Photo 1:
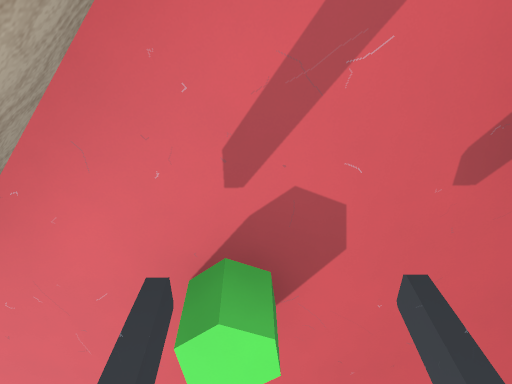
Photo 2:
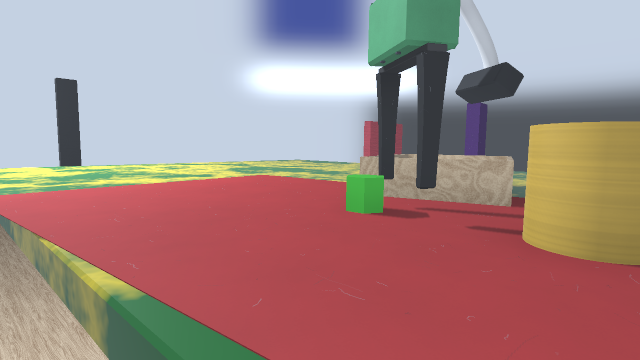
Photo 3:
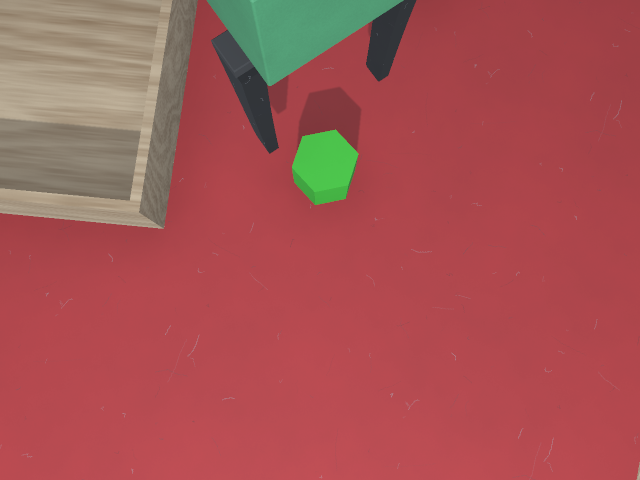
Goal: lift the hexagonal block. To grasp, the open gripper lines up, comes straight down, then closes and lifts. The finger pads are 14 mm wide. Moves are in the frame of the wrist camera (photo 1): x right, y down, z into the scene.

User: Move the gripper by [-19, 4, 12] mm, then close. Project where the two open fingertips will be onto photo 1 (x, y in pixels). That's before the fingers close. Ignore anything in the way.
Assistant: [127, 293] and [334, 290]

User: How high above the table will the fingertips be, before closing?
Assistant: 20 mm

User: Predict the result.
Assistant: It slips out as the fingers close.

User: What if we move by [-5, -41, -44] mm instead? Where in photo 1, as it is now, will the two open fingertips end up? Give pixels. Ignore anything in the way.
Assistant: [94, 153] and [463, 150]

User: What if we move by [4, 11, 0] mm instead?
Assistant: [184, 321] and [413, 319]

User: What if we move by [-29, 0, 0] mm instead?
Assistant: [85, 290] and [313, 287]

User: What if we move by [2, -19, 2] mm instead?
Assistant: [178, 233] and [402, 231]
